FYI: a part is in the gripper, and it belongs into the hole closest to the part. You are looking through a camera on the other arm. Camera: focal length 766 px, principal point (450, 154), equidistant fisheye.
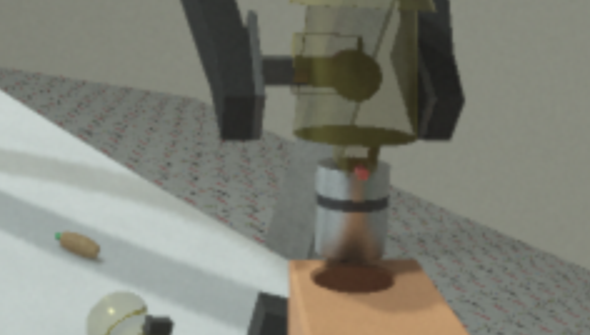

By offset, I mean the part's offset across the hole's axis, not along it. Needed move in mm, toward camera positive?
11.8 mm
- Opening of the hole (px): (354, 277)
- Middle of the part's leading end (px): (350, 251)
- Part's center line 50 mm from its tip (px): (359, 55)
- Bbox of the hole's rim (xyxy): [313, 263, 394, 292]
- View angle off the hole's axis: 70 deg
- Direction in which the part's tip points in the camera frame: [-0.07, 0.98, 0.19]
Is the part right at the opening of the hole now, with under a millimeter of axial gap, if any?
No
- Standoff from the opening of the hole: 2.6 mm
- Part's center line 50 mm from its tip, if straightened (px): (359, 55)
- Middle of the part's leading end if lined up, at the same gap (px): (354, 267)
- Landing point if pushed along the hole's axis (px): (350, 261)
